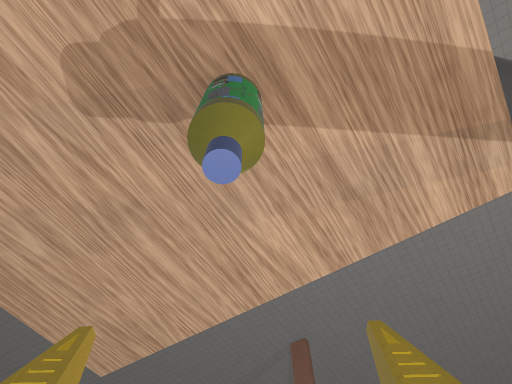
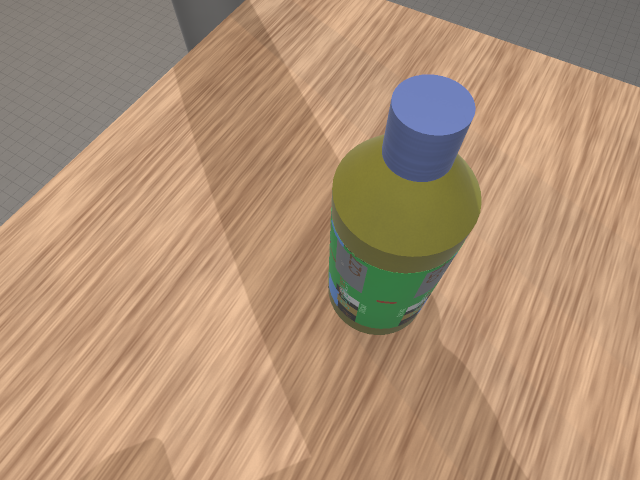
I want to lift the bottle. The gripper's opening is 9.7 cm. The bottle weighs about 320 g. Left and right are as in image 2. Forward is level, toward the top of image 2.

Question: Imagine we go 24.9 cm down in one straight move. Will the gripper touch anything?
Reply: Yes
